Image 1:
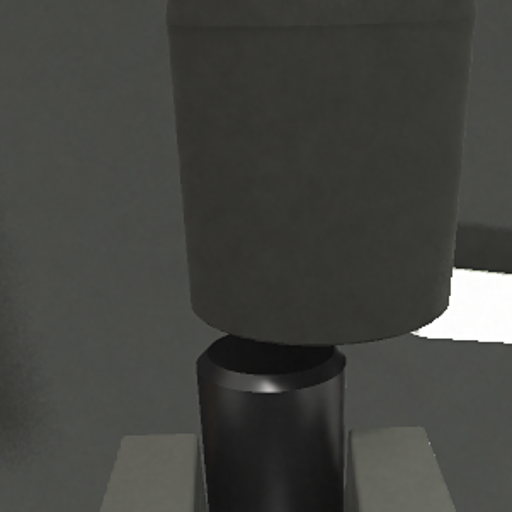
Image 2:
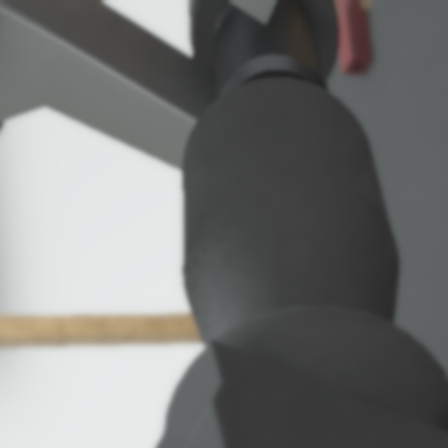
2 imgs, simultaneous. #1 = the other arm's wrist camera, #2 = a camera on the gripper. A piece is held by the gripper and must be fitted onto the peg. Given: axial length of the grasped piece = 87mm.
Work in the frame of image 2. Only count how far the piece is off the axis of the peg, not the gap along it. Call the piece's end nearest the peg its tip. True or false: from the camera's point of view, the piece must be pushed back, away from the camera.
False
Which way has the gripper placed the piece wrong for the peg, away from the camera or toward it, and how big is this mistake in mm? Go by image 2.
Away from the camera, 5.0 mm.
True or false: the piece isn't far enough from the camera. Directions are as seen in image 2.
False
